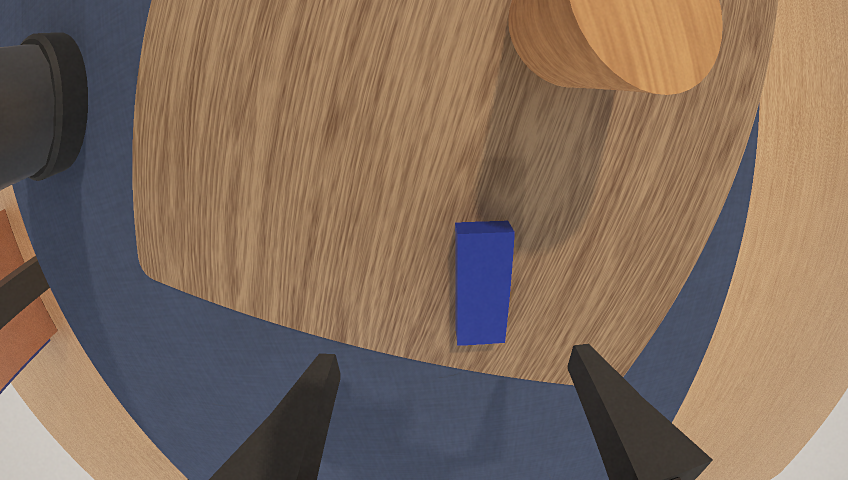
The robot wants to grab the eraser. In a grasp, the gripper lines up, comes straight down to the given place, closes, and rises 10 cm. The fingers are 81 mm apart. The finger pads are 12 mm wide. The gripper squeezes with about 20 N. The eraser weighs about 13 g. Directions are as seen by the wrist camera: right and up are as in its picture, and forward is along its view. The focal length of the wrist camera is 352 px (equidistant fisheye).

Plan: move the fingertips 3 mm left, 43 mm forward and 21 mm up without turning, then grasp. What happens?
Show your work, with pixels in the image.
Open fingertips: (352, 288) and (530, 283)
Their height above the table: 5 mm
Way in: clear.
The fingers overlap it by 8 mm from their tips.
Width at the pads: 22 mm
Once gripped, the pads press on it head-on.
Weight: about 13 g
Center of mass: (482, 286), 0 mm horizontally from the middle of where it's gripped
The pads can hold that.
Answer: It's held firmly, and lifts cleanly.
